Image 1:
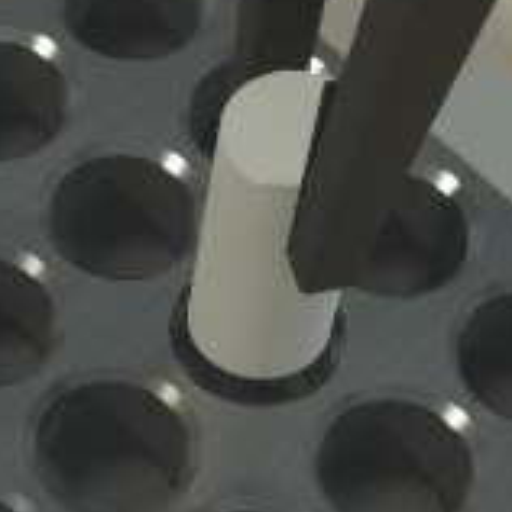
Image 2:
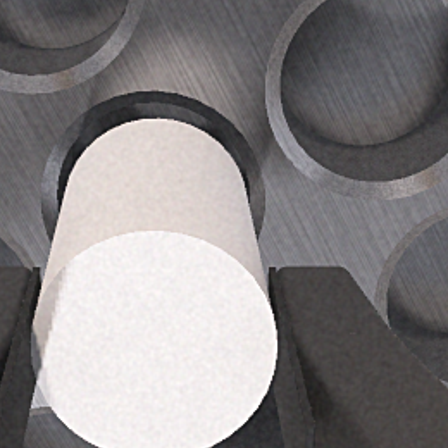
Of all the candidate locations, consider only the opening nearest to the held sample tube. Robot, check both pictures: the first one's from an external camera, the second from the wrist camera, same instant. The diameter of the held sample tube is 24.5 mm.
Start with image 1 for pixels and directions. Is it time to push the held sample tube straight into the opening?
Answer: Yes. It's lined up and straight, so push it straight in.
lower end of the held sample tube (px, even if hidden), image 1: (258,322)
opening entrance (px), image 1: (257,331)
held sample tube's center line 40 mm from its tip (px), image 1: (291,173)
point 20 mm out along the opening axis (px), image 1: (274,264)
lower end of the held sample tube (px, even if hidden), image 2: (155,207)
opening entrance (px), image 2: (152,202)
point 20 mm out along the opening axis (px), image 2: (144,249)
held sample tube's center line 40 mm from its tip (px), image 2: (154,313)
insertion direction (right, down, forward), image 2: [0.04, -0.38, 0.92]
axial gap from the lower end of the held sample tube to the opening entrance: 2 mm
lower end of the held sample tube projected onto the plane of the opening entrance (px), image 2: (156,202)
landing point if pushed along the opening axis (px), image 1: (256,329)
